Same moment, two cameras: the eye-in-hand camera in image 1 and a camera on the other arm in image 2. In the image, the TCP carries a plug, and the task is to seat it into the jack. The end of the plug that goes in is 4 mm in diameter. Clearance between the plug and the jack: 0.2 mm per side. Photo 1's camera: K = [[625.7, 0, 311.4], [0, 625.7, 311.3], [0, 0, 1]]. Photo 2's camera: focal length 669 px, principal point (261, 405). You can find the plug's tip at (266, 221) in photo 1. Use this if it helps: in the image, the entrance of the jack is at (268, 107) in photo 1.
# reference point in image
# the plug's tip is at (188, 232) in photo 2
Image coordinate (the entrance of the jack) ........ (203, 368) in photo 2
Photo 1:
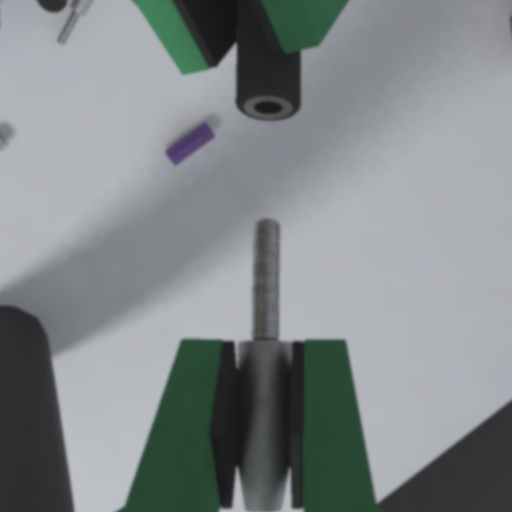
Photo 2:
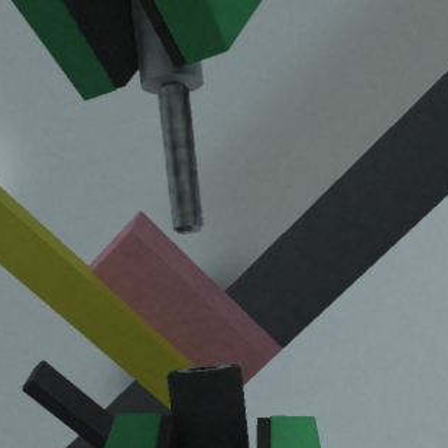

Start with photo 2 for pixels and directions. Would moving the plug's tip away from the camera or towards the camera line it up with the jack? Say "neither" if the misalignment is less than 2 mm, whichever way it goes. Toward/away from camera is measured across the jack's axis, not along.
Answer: neither
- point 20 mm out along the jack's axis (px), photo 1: (266, 236)
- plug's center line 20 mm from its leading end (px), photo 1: (265, 356)
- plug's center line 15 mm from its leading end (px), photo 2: (175, 110)
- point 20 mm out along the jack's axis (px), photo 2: (186, 214)
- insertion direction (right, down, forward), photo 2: [0.10, 0.98, 0.15]
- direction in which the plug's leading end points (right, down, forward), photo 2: [0.10, 0.98, 0.15]
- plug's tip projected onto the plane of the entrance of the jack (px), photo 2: (203, 368)
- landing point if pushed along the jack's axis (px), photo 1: (268, 107)
